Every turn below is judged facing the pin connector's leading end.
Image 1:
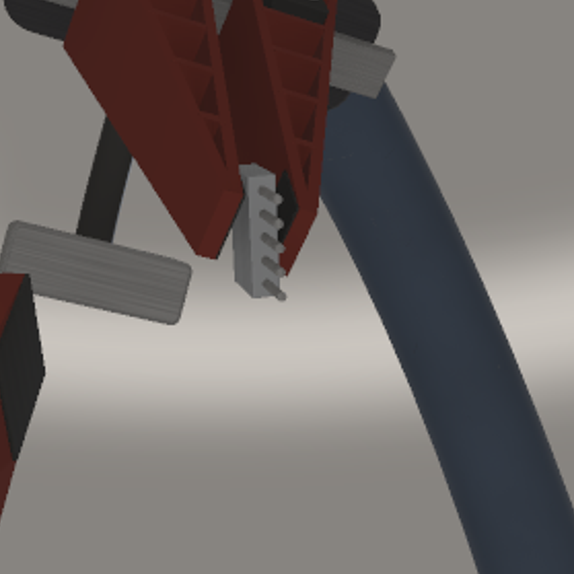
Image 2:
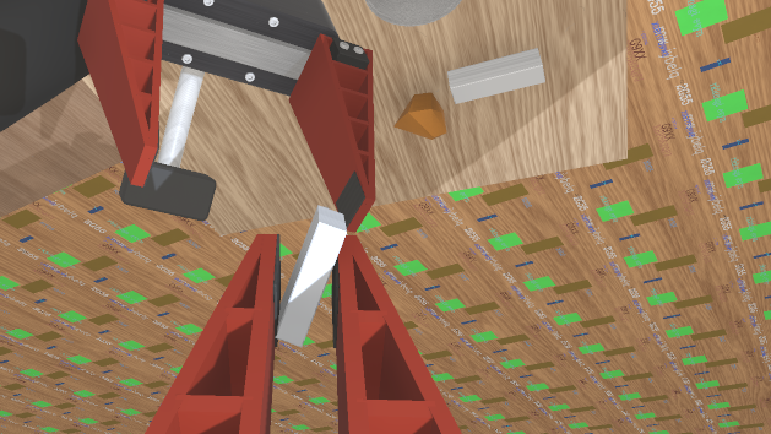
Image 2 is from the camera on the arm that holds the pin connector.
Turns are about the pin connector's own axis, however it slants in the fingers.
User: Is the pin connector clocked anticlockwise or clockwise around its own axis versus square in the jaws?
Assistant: Anticlockwise
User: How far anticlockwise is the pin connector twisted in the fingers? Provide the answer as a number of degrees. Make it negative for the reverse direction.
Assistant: 20
